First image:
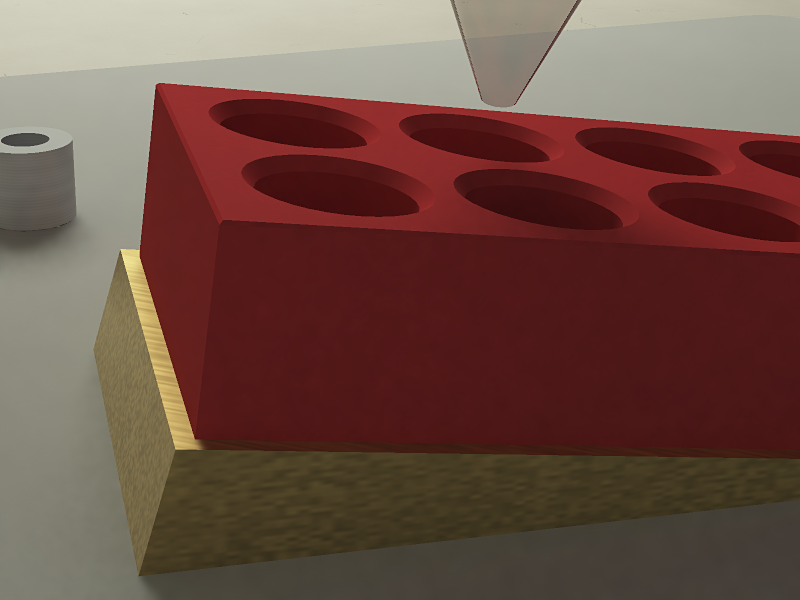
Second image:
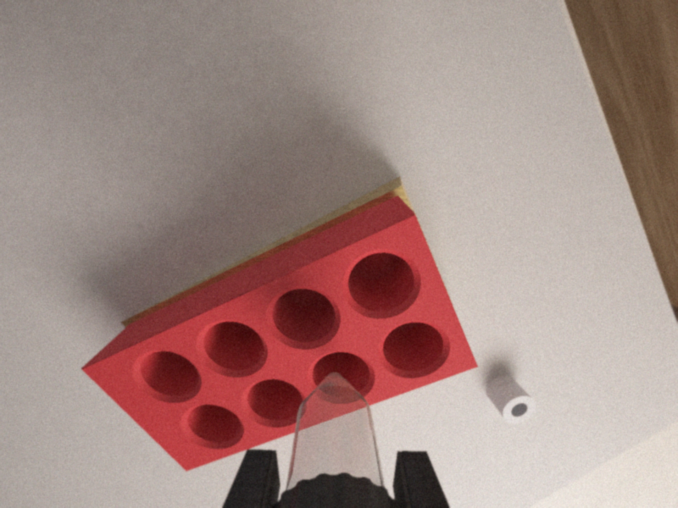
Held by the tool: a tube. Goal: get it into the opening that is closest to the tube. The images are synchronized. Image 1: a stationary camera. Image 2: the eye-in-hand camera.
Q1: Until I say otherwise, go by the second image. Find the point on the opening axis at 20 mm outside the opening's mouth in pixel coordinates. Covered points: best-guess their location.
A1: [341, 421]
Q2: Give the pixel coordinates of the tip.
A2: [334, 379]
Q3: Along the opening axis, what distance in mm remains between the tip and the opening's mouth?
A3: 9 mm
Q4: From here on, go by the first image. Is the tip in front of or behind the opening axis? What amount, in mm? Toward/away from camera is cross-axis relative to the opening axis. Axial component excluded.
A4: 8 mm in front
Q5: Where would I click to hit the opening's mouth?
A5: [481, 137]
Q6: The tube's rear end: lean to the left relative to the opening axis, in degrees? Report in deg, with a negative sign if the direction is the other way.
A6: 2
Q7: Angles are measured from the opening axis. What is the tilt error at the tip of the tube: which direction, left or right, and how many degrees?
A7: Right, 2°
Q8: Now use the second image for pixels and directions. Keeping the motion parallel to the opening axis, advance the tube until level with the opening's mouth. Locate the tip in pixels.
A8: [334, 363]
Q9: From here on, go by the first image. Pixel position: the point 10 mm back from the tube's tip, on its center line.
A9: [506, 41]
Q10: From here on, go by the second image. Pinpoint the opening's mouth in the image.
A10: [341, 378]
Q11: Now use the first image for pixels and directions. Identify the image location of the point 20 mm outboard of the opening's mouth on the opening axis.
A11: [502, 18]
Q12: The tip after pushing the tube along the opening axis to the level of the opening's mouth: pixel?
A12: [489, 150]
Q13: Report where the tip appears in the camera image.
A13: [498, 99]
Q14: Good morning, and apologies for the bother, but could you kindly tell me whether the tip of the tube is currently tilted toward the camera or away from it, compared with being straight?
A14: Away
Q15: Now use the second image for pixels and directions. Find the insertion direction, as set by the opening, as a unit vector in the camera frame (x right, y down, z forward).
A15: [0.01, -0.37, 0.93]
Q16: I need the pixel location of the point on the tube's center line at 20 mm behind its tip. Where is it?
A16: [334, 417]
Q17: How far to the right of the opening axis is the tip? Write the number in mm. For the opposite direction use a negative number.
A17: -3
